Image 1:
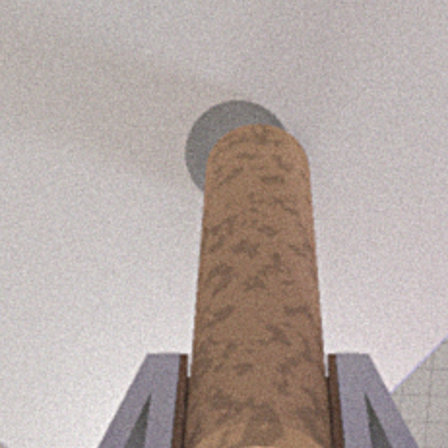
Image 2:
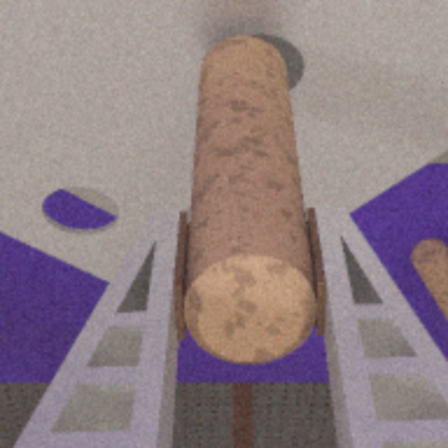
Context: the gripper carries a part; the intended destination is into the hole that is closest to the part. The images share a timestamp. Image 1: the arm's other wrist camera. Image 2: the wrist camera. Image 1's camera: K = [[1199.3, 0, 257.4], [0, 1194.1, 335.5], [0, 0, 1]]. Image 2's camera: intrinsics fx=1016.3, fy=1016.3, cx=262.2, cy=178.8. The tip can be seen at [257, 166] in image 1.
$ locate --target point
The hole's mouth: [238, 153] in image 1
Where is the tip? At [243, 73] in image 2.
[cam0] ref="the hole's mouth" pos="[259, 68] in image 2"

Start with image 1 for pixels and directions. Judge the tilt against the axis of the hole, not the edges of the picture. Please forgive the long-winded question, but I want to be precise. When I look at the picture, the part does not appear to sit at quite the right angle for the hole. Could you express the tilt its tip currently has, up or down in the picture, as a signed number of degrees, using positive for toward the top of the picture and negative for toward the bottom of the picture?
+21°
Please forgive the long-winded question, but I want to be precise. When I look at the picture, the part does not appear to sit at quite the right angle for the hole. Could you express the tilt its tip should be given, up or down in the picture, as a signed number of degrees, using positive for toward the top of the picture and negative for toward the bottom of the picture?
-21°
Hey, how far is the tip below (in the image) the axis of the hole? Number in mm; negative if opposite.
2
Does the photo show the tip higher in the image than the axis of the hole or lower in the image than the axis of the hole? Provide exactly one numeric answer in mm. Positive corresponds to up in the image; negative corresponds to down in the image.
-2
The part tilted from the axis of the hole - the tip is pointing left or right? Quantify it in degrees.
Right, 1°
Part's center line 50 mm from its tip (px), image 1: [257, 320]
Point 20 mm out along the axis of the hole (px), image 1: [237, 163]
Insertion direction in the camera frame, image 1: [-0.01, -0.23, 0.97]
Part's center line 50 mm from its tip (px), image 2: [246, 187]
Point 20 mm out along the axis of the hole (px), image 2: [261, 135]
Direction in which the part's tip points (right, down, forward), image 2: [-0.03, -0.48, 0.88]
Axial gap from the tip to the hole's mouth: 4 mm
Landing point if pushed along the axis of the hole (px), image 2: [243, 61]
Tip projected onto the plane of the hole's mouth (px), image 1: [257, 164]
